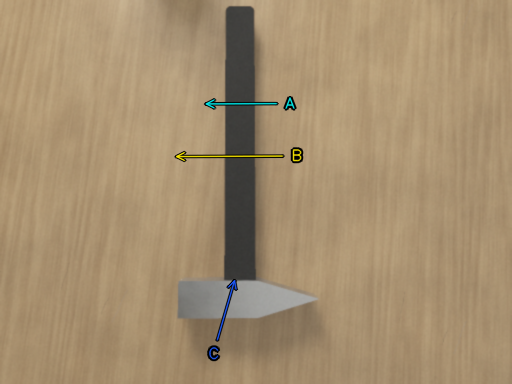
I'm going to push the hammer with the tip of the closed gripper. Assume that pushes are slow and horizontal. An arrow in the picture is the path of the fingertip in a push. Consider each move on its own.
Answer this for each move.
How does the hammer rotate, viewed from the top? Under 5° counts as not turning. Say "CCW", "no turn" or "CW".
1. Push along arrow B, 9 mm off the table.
CCW
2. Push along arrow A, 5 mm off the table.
CCW
